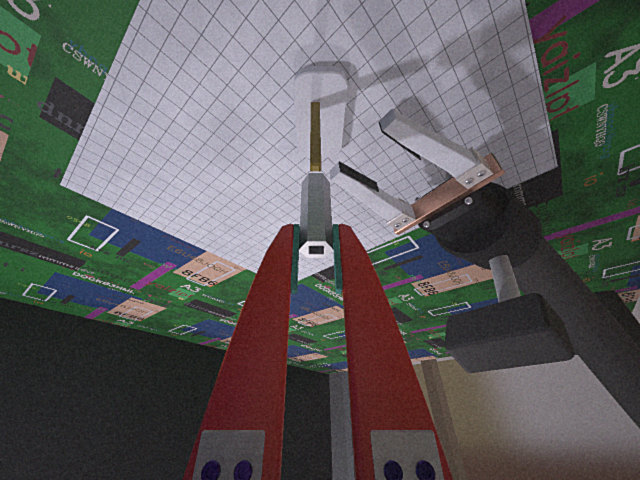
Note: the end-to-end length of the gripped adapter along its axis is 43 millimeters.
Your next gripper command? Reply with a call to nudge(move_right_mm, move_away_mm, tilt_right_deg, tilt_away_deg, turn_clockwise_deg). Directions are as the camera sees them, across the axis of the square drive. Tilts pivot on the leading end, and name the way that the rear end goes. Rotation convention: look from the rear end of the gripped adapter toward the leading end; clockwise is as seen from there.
nudge(0.0, 0.0, 0, 0, 0)
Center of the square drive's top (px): [315, 168]
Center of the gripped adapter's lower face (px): [315, 182]
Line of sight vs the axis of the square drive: 39°
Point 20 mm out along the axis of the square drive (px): [315, 194]
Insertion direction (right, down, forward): [0.00, -0.80, 0.60]
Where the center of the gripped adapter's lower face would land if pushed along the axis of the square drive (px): [315, 168]
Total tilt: 0°
